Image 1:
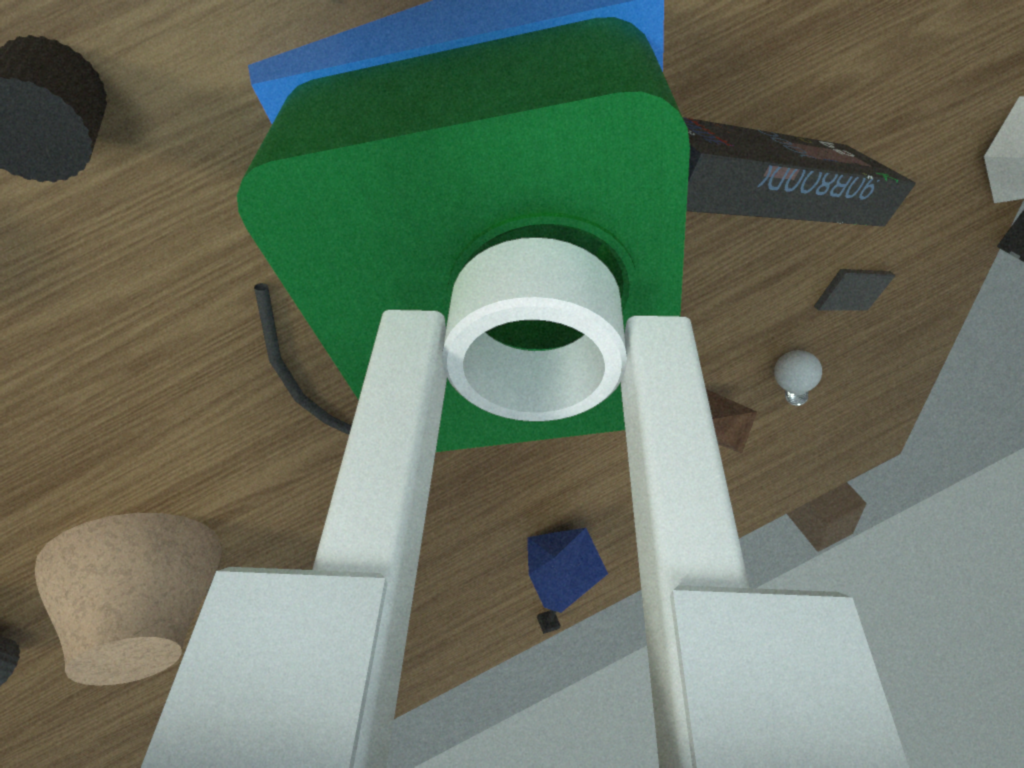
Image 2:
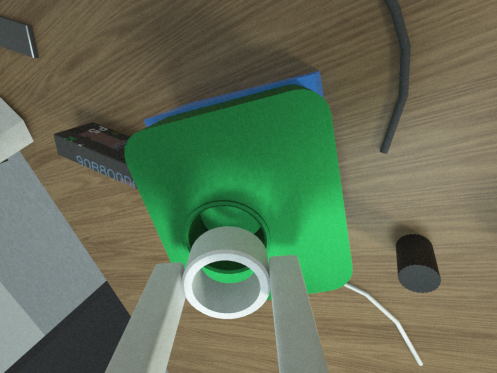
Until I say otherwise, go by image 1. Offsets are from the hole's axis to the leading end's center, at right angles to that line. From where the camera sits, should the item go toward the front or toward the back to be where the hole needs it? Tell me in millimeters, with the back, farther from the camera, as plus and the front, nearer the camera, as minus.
+4.4 mm

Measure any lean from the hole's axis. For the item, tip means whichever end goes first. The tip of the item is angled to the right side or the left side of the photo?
It is angled to the right side.

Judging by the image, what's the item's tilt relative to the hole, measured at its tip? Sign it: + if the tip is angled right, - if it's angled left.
3°

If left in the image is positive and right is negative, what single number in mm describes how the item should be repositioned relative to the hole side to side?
-1.6 mm

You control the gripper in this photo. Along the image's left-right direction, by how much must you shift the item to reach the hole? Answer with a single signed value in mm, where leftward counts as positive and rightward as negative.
-1.6 mm

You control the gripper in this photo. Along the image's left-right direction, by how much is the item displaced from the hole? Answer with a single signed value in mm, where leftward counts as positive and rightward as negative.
+1.6 mm
